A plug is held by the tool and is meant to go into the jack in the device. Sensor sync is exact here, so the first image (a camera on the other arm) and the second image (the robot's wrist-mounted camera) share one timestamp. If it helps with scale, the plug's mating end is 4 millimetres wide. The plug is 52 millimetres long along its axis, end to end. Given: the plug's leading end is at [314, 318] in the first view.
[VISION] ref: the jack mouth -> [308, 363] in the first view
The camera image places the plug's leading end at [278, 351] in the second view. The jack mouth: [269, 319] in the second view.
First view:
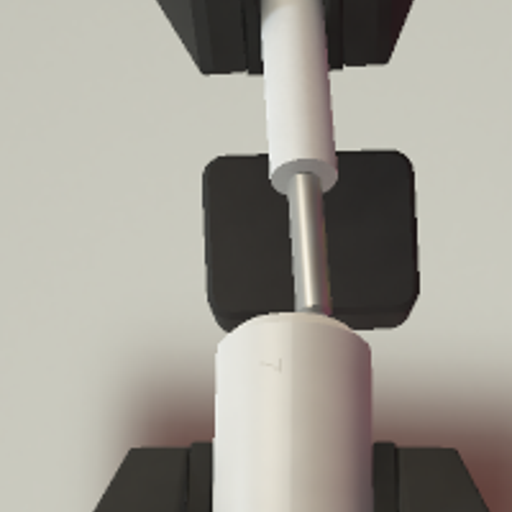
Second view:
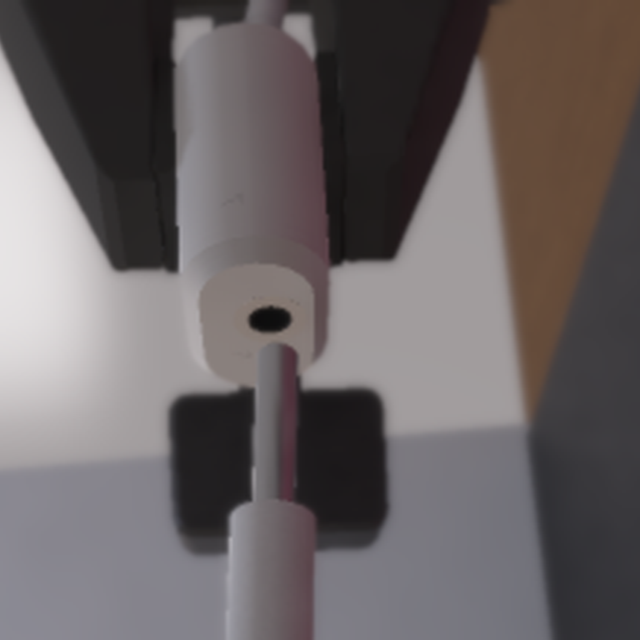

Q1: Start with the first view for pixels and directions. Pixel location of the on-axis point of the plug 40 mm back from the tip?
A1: [292, 22]
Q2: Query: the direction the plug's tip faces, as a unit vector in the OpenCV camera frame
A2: [0.07, 0.96, -0.28]
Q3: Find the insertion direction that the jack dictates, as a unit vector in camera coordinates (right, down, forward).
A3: [0.00, 0.97, -0.26]
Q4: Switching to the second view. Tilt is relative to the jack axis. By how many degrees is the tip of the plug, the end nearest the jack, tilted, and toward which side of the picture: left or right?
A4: 4° to the right
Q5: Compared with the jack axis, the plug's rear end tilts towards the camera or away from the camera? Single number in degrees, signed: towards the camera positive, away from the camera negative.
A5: 2
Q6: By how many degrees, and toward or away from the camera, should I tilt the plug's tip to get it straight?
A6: 2 degrees, toward the camera.
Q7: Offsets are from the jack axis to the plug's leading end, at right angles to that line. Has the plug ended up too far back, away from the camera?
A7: No
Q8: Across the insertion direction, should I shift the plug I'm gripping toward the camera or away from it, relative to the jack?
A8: I should shift it away from the camera.
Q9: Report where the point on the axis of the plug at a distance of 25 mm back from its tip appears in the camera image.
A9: [271, 590]
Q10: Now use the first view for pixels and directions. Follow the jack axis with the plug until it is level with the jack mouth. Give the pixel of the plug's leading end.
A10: [314, 387]
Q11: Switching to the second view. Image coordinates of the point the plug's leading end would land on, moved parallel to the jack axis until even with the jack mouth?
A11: [274, 276]
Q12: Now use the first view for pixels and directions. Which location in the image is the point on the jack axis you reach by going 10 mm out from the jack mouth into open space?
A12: [308, 275]
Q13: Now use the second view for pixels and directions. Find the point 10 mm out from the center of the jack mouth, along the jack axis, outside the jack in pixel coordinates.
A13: [274, 406]
